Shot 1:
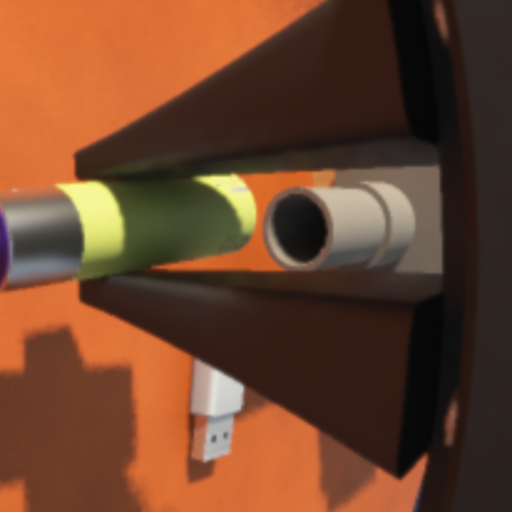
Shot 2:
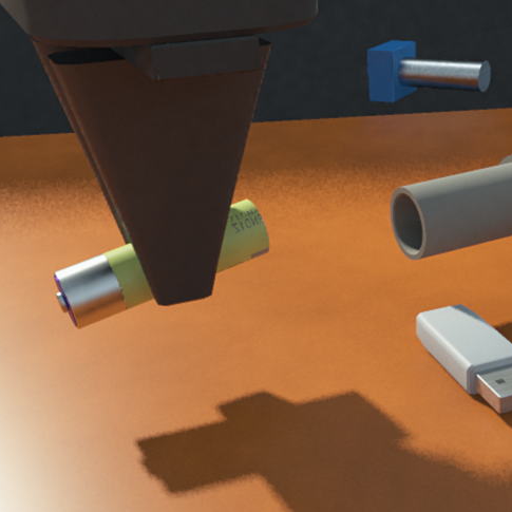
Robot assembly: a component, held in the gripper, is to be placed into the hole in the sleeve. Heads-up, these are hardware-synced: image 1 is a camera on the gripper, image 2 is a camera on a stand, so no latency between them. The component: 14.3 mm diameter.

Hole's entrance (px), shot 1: (296, 230)
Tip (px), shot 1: (227, 213)
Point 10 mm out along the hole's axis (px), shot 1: (276, 231)
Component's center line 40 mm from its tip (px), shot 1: (44, 236)
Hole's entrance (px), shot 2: (407, 224)
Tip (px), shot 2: (257, 226)
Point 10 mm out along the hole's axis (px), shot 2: (373, 232)
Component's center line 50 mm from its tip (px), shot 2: (65, 301)
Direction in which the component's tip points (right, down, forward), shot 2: [0.86, -0.38, 0.32]
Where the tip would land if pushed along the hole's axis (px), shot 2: (398, 194)
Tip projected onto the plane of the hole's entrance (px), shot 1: (321, 210)
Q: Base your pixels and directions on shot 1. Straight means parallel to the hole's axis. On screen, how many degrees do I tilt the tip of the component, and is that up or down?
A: 3°, down
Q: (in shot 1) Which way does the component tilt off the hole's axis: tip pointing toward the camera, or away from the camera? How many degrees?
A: Toward, 8 deg
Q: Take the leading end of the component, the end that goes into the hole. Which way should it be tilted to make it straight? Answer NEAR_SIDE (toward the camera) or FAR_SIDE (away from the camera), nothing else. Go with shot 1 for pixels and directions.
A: FAR_SIDE
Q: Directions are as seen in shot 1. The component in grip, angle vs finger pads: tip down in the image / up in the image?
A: Up
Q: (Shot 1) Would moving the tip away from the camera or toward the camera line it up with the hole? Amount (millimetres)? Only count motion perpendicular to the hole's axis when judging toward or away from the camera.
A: Away, 7.0 mm
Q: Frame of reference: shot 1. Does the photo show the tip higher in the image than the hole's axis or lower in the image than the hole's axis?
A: Higher
